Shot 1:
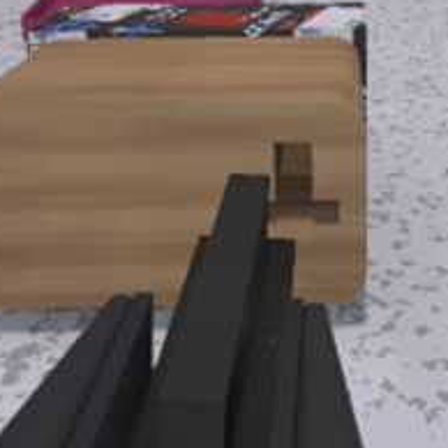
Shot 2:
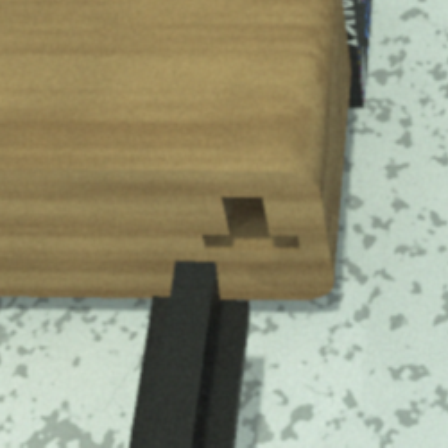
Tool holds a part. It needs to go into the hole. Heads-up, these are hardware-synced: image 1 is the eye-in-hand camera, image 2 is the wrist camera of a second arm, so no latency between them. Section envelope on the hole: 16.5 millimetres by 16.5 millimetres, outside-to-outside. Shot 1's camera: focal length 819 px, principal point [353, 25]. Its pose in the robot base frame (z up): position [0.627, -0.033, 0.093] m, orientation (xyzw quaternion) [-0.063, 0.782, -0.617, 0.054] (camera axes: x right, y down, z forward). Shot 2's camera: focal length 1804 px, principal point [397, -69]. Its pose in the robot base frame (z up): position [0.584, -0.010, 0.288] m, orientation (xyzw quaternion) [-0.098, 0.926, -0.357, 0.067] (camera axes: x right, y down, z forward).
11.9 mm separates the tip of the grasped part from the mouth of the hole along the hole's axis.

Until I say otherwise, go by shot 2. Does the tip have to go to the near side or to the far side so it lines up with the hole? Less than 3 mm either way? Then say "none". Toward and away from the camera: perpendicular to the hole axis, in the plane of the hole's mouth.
none
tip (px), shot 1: [248, 218]
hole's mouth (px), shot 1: [293, 184]
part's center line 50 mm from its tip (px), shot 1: [199, 430]
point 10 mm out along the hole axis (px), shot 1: [290, 209]
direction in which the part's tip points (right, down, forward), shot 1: [-0.02, -0.23, 0.97]
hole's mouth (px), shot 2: [247, 224]
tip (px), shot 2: [199, 287]
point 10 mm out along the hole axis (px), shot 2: [241, 275]
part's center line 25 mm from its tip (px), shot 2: [179, 426]
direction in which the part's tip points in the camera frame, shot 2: [0.05, -0.74, 0.67]
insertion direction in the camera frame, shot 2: [0.05, -0.74, 0.67]
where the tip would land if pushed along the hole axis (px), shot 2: [207, 226]
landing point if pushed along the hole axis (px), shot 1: [255, 188]
